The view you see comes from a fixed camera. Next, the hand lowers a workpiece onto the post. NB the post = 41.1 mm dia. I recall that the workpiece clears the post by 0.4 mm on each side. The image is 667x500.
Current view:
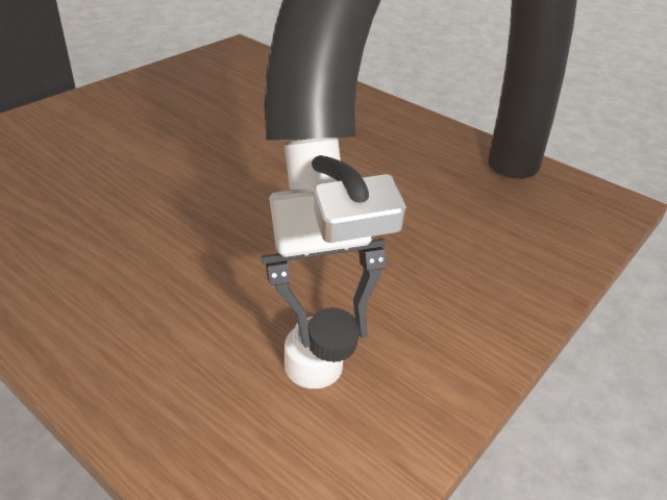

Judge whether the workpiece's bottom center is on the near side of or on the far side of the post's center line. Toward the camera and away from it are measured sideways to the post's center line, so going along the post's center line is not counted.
Near side
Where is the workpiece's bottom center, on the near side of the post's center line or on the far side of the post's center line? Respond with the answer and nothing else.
Near side
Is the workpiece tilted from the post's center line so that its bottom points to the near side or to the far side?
Far side
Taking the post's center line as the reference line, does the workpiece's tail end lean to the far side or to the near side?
Near side
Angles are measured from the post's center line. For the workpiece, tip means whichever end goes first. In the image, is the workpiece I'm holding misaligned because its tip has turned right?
No
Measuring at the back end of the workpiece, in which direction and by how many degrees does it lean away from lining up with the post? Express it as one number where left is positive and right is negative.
-4°
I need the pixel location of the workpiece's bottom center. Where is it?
(331, 340)
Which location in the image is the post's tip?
(315, 331)
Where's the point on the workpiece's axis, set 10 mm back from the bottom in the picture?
(333, 334)
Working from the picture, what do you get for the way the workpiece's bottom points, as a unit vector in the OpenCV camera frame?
[-0.11, 0.67, 0.73]
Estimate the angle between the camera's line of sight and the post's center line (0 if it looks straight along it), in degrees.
43
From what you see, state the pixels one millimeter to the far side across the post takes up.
0.8
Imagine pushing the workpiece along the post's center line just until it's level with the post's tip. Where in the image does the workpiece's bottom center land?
(331, 351)
